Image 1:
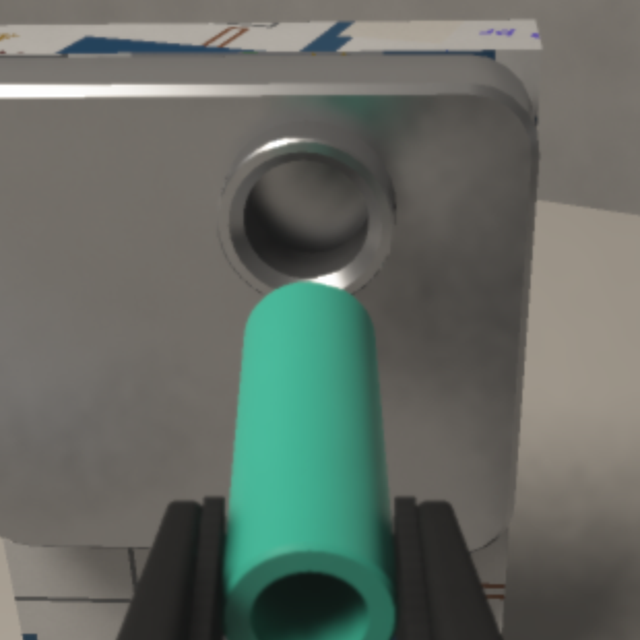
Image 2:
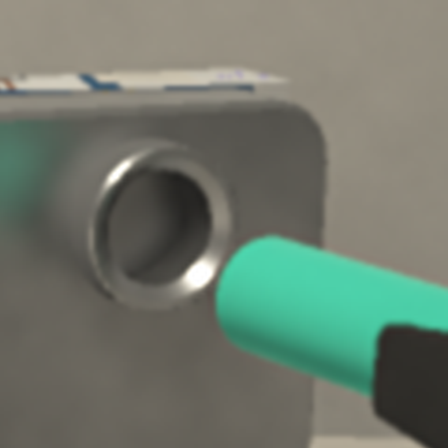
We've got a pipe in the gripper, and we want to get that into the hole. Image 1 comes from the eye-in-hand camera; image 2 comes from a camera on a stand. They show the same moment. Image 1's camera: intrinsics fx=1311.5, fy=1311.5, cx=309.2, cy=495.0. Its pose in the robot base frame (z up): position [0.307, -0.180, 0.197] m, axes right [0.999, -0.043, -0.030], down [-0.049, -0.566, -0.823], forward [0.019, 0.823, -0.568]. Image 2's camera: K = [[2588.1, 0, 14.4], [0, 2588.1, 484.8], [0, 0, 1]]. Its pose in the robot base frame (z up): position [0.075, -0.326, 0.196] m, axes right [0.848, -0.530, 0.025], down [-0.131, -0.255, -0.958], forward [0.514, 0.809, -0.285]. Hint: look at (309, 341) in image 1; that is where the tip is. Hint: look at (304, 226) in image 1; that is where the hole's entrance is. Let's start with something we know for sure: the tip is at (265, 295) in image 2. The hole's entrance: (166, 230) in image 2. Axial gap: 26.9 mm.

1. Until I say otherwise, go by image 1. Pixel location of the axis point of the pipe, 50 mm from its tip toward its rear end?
(309, 566)
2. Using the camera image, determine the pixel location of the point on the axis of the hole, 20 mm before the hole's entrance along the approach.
(293, 284)
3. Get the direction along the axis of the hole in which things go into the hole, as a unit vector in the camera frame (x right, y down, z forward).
[0.08, -0.57, 0.82]
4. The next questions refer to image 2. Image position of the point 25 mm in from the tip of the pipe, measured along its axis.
(365, 329)
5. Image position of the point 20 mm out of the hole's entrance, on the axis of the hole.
(229, 254)
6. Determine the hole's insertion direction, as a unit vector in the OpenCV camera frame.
[-0.43, -0.27, 0.86]
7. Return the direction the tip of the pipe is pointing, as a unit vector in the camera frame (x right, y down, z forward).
[-0.49, -0.25, 0.83]
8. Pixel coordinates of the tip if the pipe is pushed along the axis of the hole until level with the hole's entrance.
(179, 260)
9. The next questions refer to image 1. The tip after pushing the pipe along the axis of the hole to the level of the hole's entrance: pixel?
(323, 257)
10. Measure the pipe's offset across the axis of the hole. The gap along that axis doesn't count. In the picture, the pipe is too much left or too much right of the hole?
Too much right
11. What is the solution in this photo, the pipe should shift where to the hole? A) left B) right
A
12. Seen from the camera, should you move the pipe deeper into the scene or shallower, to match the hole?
Shallower
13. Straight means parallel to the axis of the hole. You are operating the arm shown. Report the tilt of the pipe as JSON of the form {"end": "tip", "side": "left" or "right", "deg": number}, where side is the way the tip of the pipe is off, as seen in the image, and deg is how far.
{"end": "tip", "side": "left", "deg": 4}
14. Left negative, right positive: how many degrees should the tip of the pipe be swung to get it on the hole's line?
4°
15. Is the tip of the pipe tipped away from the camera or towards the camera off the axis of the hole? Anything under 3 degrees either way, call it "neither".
neither
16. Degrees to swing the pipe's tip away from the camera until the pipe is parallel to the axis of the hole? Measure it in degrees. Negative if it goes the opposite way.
-1
